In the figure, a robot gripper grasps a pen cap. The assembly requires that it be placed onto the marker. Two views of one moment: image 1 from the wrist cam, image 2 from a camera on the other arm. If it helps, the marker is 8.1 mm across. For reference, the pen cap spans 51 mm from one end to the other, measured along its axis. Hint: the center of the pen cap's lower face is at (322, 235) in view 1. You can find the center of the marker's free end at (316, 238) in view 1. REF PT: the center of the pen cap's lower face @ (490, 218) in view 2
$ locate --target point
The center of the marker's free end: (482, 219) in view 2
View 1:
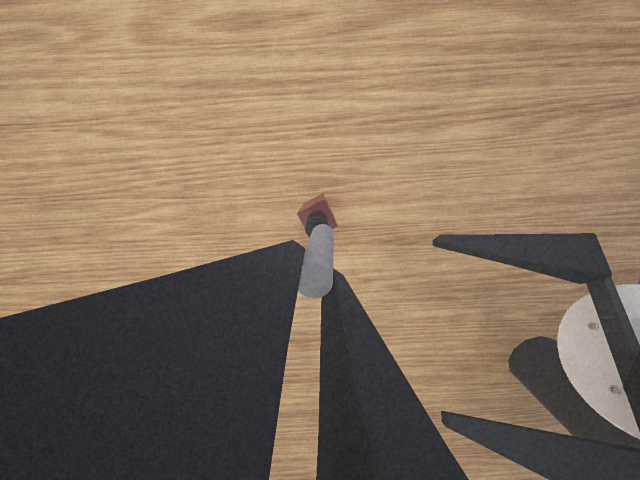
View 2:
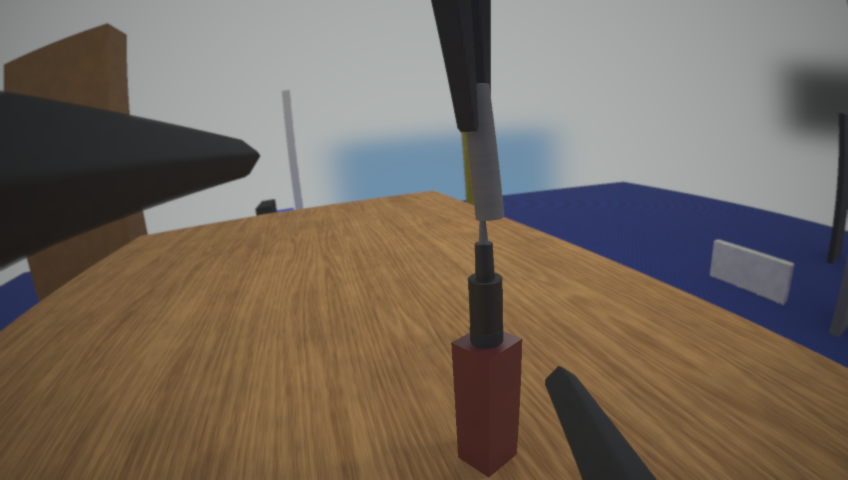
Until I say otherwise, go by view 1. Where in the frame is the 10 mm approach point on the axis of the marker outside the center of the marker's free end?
(315, 243)

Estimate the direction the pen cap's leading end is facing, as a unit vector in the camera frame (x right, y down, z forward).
[0.07, -0.28, 0.96]

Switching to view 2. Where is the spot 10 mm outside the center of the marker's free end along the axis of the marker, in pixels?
(481, 194)

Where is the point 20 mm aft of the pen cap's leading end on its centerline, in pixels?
(484, 166)

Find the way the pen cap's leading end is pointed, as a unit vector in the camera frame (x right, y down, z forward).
[0.13, 0.97, 0.21]

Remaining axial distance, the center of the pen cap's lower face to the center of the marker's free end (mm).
1.0 mm

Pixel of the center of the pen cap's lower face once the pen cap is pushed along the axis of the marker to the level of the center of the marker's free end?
(490, 220)

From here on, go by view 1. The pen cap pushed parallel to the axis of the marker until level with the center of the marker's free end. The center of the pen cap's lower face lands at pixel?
(322, 234)

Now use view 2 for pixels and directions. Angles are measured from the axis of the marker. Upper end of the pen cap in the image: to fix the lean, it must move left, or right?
right

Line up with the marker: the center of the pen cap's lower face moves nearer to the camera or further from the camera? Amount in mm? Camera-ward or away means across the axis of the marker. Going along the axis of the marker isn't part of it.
2.4 mm further

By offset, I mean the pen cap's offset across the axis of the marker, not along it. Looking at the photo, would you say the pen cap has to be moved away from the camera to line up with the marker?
Yes

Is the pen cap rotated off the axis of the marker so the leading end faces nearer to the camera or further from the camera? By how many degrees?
3° nearer

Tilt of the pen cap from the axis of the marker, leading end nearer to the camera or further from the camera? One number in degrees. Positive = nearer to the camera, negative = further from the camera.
3
